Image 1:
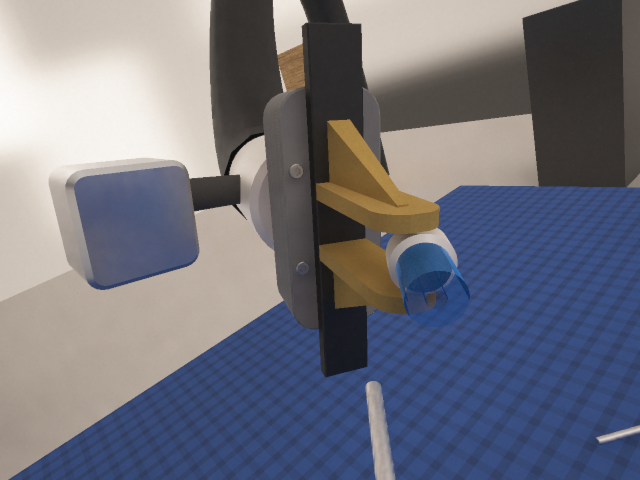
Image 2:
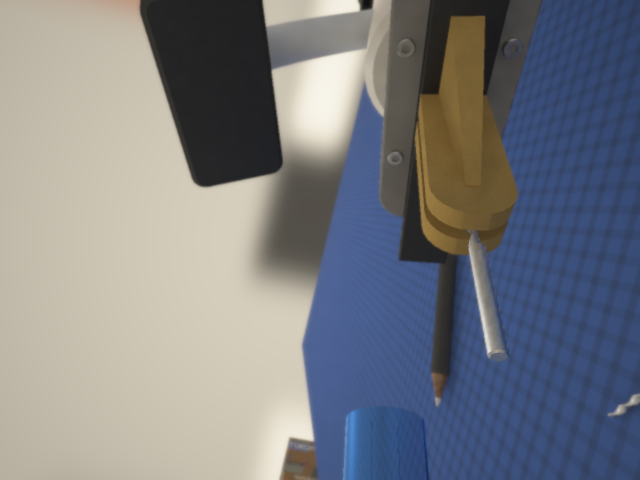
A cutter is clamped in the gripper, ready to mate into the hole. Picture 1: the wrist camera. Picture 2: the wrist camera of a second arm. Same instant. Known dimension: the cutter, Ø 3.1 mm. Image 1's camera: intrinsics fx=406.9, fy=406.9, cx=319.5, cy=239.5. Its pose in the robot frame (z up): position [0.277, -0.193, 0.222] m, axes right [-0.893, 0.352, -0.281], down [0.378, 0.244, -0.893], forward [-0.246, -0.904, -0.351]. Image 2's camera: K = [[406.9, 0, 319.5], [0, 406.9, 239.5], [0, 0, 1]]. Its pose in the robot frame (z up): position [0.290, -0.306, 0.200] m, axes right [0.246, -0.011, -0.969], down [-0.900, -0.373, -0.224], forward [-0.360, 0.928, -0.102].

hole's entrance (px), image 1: (436, 299)
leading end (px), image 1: (373, 385)
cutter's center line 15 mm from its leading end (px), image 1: (381, 452)
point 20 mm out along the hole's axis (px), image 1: (464, 367)
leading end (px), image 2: (499, 357)
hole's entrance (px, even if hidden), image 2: (384, 422)
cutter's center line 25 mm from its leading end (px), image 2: (475, 241)
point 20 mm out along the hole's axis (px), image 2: (383, 318)
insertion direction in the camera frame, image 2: [-0.09, 0.72, -0.69]
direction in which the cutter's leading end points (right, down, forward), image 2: [-0.13, 0.69, -0.71]
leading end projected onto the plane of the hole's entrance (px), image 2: (508, 398)
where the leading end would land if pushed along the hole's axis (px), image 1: (371, 364)

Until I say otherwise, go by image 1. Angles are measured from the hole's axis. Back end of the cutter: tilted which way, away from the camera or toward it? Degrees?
Away from the camera, 2.7°

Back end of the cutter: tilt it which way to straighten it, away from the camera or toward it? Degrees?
Toward the camera, 2.7°

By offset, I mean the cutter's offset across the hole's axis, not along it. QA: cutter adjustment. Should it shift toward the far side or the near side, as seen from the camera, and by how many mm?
Near side, 12.8 mm

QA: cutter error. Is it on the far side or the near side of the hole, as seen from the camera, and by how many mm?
Far side, 12.8 mm

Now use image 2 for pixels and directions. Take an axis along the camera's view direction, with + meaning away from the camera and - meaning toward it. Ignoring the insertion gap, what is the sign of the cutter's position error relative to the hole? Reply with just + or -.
-

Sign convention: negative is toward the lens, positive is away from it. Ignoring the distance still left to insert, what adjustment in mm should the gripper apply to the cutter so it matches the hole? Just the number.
8.6

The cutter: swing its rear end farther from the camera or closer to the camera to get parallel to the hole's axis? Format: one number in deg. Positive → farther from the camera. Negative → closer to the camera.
-2.5

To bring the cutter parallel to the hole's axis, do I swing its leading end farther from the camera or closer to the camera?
farther
